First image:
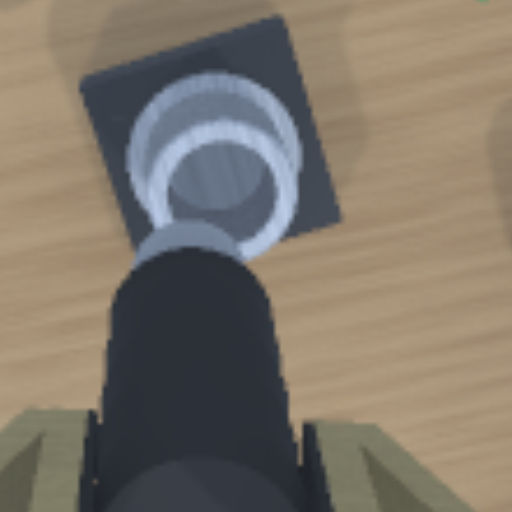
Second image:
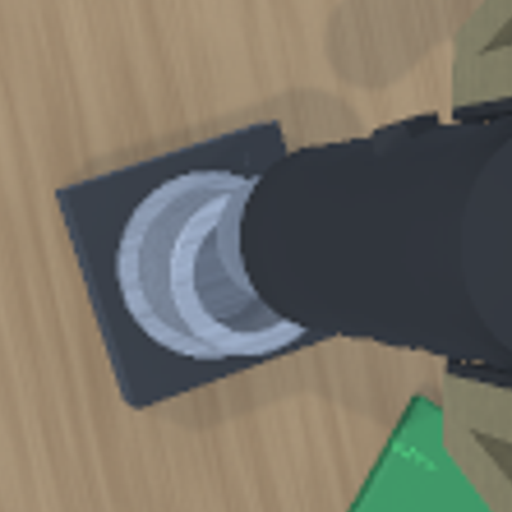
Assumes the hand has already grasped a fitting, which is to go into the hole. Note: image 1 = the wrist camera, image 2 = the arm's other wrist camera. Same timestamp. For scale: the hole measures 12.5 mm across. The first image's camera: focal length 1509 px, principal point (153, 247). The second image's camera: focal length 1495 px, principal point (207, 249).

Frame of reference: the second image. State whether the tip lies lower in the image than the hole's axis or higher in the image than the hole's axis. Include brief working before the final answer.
Tip at (276, 236), hole at (251, 273)
Gap along the axis ≈ 18.1 mm
Pushed straight in, it lands at (222, 229)
Its miss has a component of 38.0 px up in the image
Scale that way ≈ 9.54 px/mm
Offset = 38.0 / 9.54 = 4.0 mm
Final answer: Higher
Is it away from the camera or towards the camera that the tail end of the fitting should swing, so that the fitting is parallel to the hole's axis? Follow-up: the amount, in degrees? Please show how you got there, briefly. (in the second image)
If it were straight, the fitting would be seen about 18° from end-on
It's seen about 17° from end-on
Its tail end leans 18 - 17 = 1° towards the camera, so its tip points away from the camera
Final answer: Away, 1°
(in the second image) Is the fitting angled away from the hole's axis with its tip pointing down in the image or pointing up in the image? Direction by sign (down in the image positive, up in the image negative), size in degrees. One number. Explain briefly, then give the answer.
Tip at (276, 236)
30 mm back along its center line: (398, 239)
If it were straight, that would be at (403, 251)
The difference has a component of 10.6 px up in the image
At about 13.62 px/mm, that's 10.6 / 13.62 = 0.8 mm
Its tail end leans asin(0.8 / 30) = 2° that way, so its tip points down in the image
Final answer: +2
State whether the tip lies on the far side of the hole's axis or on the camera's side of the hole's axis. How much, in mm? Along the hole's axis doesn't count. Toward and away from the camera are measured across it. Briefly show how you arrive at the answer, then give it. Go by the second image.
The second image: tip at (276, 236), hole at (251, 273)
The first image: tip at (188, 272), hole at (222, 194)
Let g be the gap along the axis, d the offset away from the second image's camera, and s the offset downward in the second image
s ≈ -4.0 mm
In the second image it looks 1.6 mm out along the axis: 0.3 g + 0.95 d + 0.04 s = 1.6
In the first image it looks 7.1 mm out along the axis: 0.28 g - 0.88 d + 0.38 s = 7.1
Solving: g = 18.4 mm, d = -3.9 mm
Final answer: Camera's side, 3.9 mm
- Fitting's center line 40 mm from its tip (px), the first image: (195, 444)
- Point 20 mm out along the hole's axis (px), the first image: (234, 249)
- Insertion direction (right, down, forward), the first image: [-0.02, -0.31, 0.95]
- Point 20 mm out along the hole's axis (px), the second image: (315, 286)
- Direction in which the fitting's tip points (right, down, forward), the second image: [-0.25, -0.02, 0.97]
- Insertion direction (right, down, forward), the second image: [-0.27, -0.05, 0.96]
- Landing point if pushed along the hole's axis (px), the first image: (182, 221)
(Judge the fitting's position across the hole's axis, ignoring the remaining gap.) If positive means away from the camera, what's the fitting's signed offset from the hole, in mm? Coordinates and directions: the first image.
+2.3 mm
